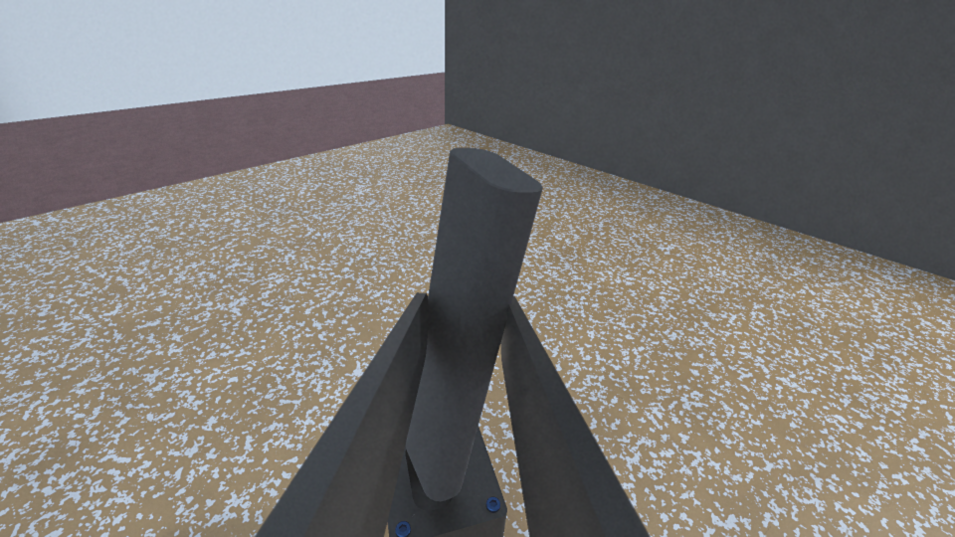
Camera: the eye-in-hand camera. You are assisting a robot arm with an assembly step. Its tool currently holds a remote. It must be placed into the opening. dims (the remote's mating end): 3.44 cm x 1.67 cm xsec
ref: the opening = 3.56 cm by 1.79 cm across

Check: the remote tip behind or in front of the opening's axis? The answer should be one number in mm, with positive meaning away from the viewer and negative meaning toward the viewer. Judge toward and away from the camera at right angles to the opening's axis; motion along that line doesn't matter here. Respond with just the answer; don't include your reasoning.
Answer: -3.1
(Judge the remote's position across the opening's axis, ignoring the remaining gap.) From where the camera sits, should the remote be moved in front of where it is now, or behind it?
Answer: behind
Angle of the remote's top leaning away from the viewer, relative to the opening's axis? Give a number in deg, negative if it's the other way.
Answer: 2
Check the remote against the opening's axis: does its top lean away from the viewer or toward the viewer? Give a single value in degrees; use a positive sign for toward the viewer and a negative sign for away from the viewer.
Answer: -2
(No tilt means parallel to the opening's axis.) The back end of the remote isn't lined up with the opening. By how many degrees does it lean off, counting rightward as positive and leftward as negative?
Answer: +8°
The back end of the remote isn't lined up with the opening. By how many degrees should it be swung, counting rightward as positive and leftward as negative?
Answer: -8°
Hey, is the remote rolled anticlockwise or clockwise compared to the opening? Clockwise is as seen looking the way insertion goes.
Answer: anticlockwise
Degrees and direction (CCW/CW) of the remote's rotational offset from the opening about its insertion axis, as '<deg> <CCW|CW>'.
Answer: 11 CCW
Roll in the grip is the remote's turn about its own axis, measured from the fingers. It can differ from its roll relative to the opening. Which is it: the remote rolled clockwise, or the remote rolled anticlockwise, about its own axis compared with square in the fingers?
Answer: anticlockwise
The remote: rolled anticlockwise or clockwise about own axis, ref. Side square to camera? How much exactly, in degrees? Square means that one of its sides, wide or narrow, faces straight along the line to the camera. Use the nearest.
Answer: anticlockwise, 33 degrees
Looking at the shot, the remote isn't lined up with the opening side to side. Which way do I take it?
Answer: Left
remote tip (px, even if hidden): (432, 464)
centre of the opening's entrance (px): (428, 471)
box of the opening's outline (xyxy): [405, 437, 453, 510]
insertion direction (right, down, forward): [-0.05, 0.83, 0.55]
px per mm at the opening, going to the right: 2.2
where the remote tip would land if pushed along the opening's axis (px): (433, 477)
